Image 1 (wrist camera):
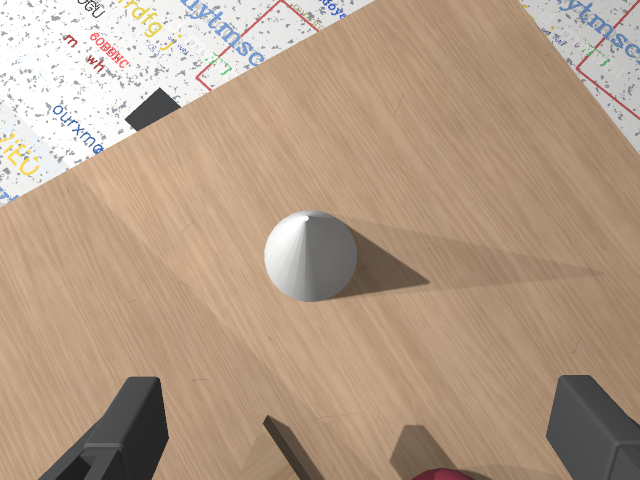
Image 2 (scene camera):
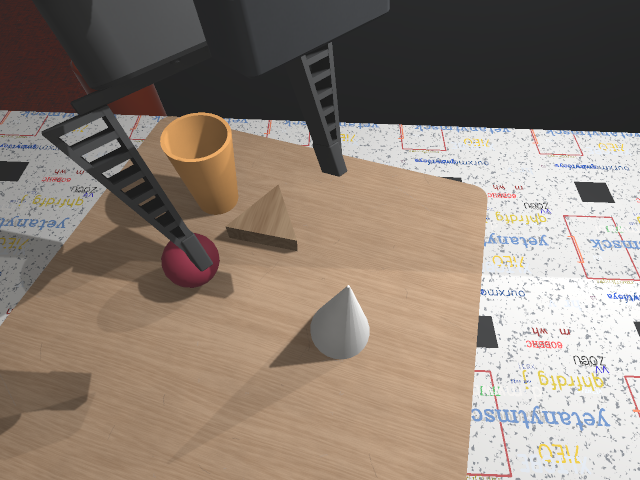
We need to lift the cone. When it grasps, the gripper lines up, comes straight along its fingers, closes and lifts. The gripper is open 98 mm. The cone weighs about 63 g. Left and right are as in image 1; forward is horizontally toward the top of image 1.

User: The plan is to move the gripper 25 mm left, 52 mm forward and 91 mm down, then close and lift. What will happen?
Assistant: It's held firmly, and lifts cleanly.

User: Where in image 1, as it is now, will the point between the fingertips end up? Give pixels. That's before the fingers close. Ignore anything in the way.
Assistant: (288, 256)

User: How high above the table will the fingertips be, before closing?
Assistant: 38 mm

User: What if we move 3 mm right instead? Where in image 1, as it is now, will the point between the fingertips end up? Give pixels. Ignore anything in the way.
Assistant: (372, 407)

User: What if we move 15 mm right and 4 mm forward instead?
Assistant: (418, 392)

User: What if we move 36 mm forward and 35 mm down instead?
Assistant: (347, 278)

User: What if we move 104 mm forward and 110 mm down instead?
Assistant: (337, 166)

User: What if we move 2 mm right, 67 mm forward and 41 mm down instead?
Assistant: (350, 198)
